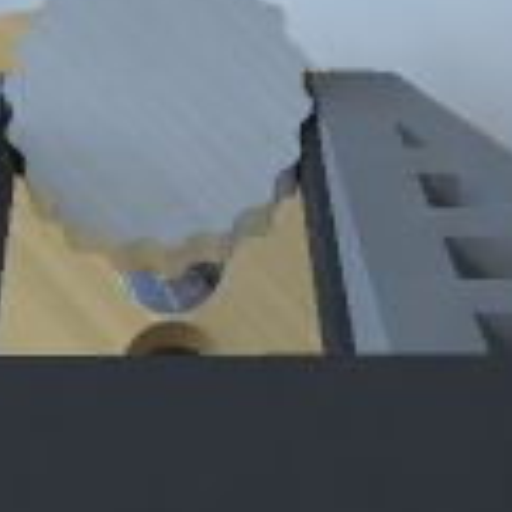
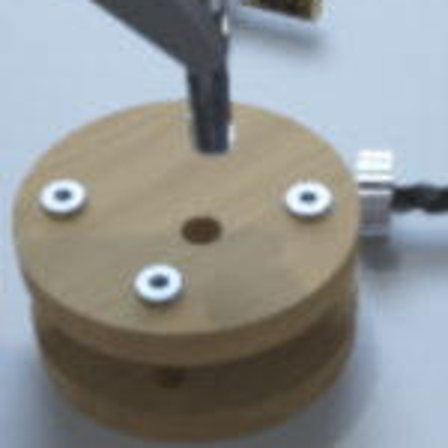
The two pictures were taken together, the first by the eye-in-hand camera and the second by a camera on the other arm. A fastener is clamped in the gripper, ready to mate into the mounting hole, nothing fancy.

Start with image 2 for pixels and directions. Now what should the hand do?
Shift the fastener 2.5 mm left. Then push it straight in.
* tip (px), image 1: [170, 264]
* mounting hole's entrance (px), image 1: [173, 372]
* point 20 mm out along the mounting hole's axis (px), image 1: [171, 288]
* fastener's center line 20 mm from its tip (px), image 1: [162, 159]
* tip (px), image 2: [212, 144]
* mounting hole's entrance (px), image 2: [201, 230]
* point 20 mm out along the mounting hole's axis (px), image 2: [191, 118]
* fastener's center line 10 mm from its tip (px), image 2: [207, 82]
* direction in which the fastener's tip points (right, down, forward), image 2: [0.00, 0.62, 0.79]
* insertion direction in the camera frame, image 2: [0.01, 0.61, 0.80]
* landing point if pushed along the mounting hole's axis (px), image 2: [218, 230]
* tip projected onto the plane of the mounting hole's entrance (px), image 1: [171, 331]
